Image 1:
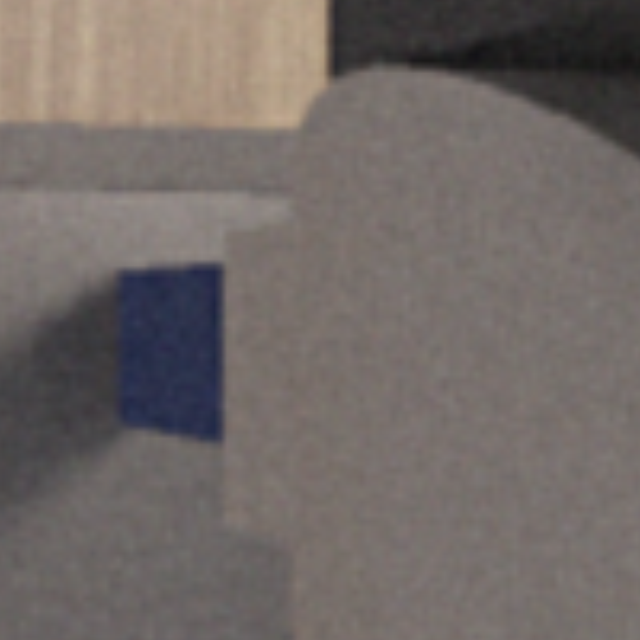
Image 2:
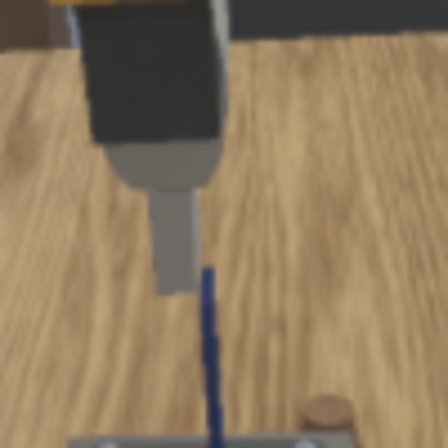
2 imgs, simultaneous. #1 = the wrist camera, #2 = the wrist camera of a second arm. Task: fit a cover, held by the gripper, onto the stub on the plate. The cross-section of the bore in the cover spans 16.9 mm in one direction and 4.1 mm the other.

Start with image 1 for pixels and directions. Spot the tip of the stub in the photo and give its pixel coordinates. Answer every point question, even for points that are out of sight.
(332, 358)
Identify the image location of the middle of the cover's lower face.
(281, 376)
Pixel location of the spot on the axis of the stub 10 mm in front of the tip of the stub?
(383, 361)
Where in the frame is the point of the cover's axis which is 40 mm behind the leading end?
(527, 397)
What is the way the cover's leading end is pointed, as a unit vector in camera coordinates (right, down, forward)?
[-0.17, 0.00, 0.98]
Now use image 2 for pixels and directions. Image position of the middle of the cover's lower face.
(179, 268)
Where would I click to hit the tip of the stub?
(206, 282)
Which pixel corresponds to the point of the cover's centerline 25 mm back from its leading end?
(171, 165)
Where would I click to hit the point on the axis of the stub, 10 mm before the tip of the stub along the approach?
(203, 242)
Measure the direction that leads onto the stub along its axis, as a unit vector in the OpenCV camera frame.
[0.08, 0.88, 0.47]
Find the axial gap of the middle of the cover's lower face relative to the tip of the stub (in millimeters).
4.5 mm
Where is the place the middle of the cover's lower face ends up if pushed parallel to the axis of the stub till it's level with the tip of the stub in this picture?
(180, 286)
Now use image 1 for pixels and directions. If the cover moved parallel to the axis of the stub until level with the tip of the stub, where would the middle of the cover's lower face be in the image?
(261, 374)
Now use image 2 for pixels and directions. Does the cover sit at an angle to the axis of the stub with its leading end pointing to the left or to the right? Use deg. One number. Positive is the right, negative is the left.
0.0
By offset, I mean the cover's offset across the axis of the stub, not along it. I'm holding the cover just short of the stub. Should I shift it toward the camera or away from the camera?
I should shift it away from the camera.
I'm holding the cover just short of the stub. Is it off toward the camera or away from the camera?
It's off toward the camera.
